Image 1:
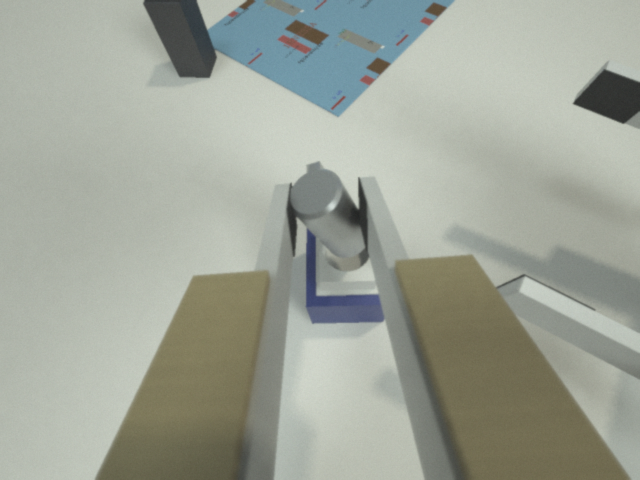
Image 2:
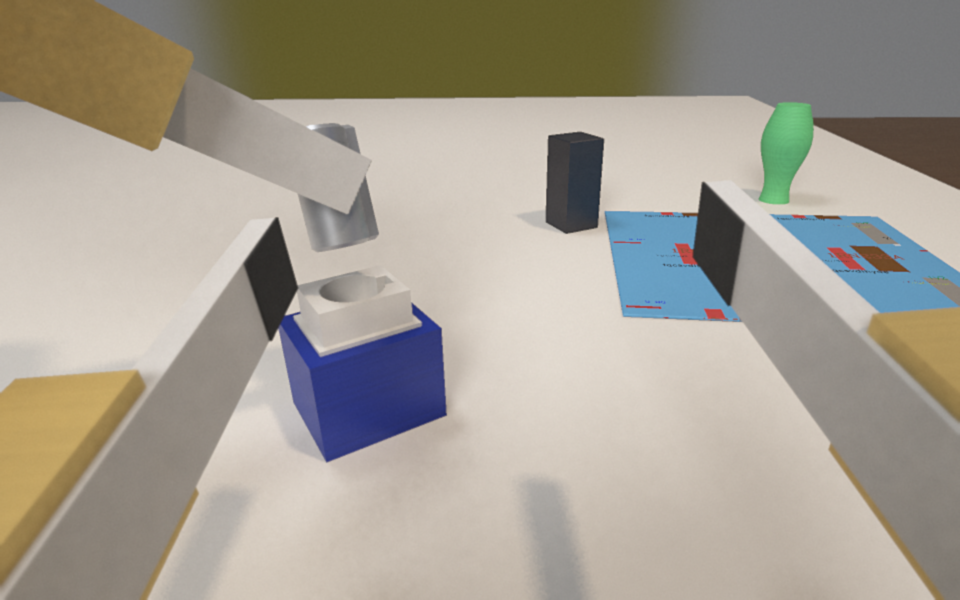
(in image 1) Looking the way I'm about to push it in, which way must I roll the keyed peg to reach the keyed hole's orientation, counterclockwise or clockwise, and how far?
Clockwise, 2.8°.
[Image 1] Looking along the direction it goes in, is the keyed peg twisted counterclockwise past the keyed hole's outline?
Yes.
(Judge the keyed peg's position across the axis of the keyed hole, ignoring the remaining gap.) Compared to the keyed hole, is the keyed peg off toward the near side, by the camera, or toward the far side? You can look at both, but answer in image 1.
Toward the near side, 1.5 mm.
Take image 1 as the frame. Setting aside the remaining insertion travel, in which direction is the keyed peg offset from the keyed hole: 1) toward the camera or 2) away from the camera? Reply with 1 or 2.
1
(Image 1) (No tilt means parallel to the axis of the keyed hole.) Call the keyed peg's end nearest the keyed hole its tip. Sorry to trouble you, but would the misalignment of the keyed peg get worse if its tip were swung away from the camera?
Yes
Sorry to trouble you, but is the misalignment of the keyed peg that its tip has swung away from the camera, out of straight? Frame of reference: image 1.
Yes
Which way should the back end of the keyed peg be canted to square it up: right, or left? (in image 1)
It should be canted right.
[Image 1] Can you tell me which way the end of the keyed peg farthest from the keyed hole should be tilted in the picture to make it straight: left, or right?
Right
